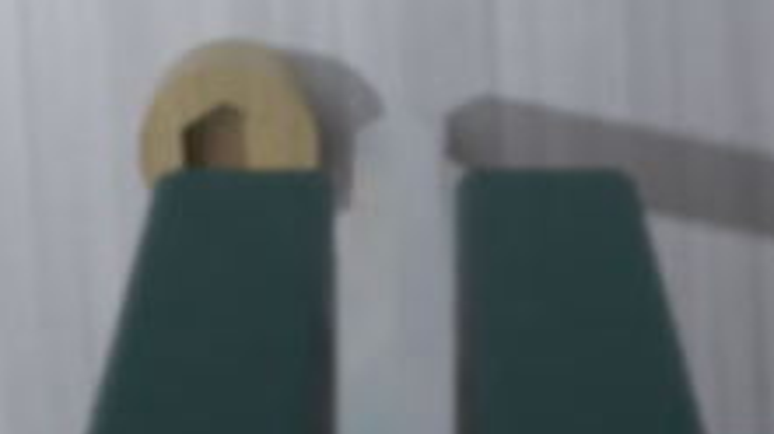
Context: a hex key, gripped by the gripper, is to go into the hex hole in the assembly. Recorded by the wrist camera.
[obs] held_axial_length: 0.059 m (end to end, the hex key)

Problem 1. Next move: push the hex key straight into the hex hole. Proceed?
No. Turn the hex key 3° counterclockwise, as seen from its tail end. Move the hex key 8 mm left. Then push it straight in.

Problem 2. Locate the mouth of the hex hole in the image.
(227, 152)

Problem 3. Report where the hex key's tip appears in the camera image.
(395, 153)

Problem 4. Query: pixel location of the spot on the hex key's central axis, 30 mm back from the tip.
(395, 340)

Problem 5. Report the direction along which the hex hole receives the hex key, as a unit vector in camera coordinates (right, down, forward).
[0.01, -0.13, 0.99]

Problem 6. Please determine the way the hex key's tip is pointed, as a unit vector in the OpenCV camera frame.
[0.01, -0.13, 0.99]

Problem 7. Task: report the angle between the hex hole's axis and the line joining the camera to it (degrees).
14°

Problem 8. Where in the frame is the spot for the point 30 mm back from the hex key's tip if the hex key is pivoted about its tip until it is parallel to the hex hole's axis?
(395, 340)

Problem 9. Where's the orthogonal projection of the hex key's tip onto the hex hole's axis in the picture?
(226, 158)

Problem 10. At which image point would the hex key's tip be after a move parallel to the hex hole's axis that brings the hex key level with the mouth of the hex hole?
(395, 147)

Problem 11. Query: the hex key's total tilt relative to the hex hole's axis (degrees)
0°
